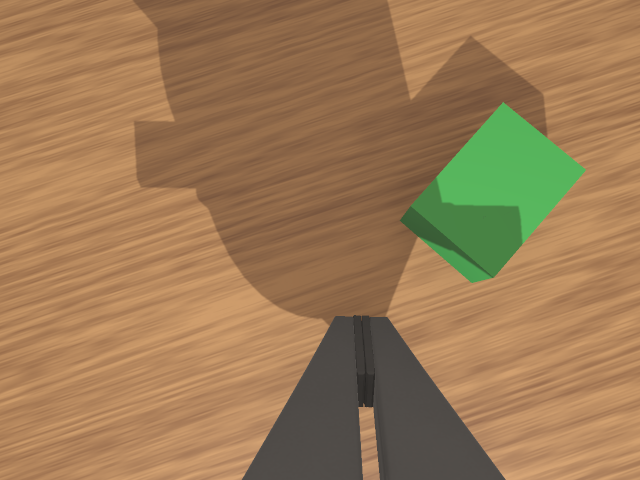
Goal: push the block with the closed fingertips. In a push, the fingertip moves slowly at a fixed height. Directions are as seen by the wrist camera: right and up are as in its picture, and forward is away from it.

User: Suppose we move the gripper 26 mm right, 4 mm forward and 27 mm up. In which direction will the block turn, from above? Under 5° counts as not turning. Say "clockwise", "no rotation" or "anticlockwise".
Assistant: no rotation
